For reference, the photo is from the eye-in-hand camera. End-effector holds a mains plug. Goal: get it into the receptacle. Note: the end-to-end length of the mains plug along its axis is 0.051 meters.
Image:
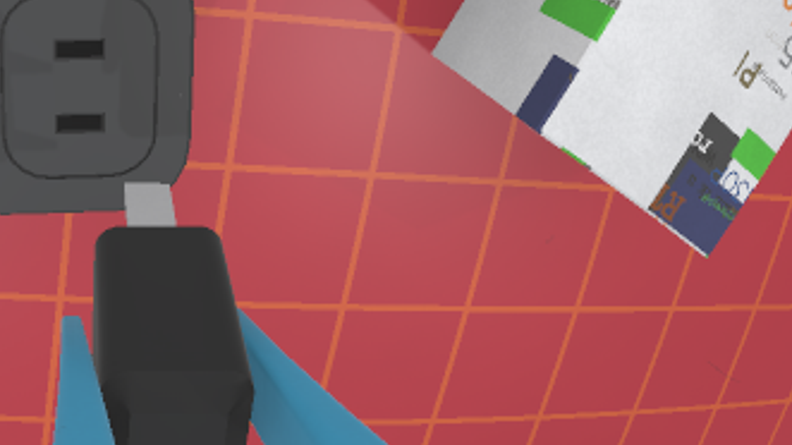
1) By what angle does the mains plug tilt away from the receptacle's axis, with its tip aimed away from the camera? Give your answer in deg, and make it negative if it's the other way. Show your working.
If it were straight, the mains plug would be seen about 27° from end-on
It's seen about 31° from end-on
Its tail end leans 31 - 27 = 4° further from the camera, so its tip points nearer to the camera
So: -4
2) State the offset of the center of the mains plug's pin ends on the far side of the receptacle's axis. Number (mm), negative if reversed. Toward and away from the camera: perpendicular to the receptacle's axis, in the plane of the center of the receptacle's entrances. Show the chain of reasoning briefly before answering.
Tip at [144, 225], receptacle at [79, 87]
Gap along the axis ≈ 28.7 mm
Pushed straight in, it lands at [119, 152]
Its miss has a component of 74.9 px further from the camera
Scale that way ≈ 5.65 px/mm
Offset = 74.9 / 5.65 = 13.3 mm
So: 13.3
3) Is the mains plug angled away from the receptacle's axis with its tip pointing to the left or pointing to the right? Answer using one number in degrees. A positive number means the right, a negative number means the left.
6
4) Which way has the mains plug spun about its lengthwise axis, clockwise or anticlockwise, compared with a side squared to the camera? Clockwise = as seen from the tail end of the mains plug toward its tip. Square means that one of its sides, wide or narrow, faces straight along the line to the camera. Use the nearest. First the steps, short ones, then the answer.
Across its tip, its midline runs from [122, 225] to [166, 225]
Square to the camera, that would run from [122, 228] to [166, 223]
So it's rolled about 8° clockwise
So: clockwise
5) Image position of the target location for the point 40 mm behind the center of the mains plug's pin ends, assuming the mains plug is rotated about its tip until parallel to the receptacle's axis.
[195, 382]
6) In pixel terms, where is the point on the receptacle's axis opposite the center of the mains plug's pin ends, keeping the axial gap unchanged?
[98, 150]
